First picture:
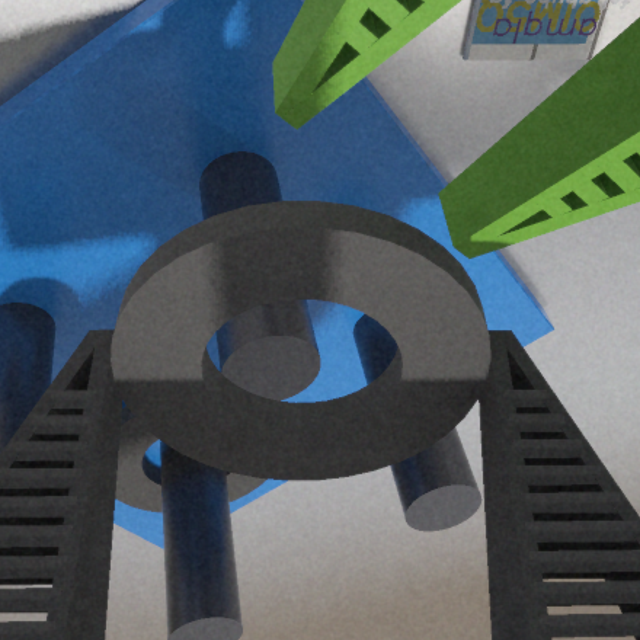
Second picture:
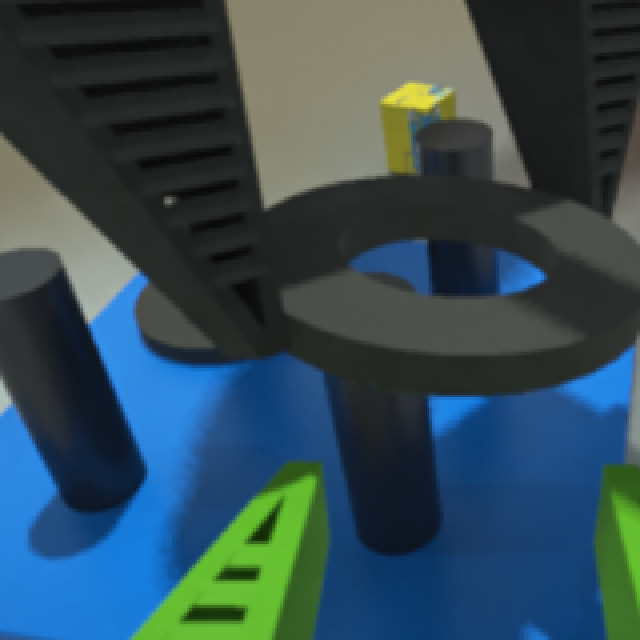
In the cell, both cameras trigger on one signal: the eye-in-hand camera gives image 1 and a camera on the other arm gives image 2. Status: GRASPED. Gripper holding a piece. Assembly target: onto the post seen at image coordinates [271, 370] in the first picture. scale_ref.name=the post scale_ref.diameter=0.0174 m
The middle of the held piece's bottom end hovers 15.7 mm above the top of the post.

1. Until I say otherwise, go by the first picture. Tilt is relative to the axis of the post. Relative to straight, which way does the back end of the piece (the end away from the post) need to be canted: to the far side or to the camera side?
Far side
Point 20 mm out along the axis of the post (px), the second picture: [345, 189]
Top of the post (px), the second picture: [363, 301]
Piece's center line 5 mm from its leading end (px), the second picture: [449, 248]
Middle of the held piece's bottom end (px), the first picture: [302, 340]

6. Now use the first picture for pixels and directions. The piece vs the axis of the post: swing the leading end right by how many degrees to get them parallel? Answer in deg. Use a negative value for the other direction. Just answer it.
-10
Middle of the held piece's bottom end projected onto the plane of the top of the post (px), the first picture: [285, 264]
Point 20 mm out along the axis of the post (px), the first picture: [289, 472]
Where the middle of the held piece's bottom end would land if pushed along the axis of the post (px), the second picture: [454, 376]
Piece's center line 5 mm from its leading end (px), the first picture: [302, 368]

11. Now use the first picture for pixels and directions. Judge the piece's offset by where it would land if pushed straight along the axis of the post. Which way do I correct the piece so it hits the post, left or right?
left

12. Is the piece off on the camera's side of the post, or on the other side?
the camera's side

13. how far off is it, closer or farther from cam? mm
closer, 24.1 mm
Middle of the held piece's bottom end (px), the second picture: [446, 283]

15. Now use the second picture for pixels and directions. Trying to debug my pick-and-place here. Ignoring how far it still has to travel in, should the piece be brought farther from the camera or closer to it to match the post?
Farther

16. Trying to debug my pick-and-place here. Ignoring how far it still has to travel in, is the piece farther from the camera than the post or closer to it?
Closer
